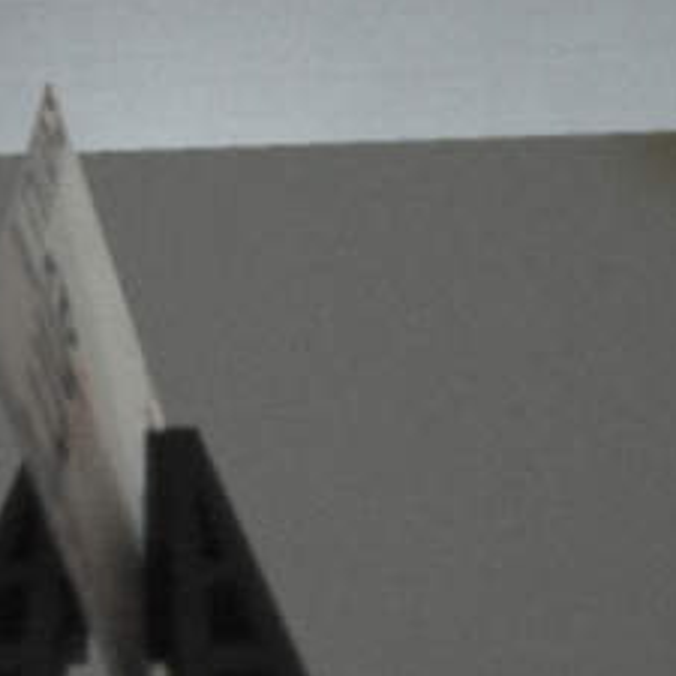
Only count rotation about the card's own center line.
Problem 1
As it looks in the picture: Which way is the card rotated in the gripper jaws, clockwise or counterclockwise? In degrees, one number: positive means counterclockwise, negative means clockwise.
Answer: 17
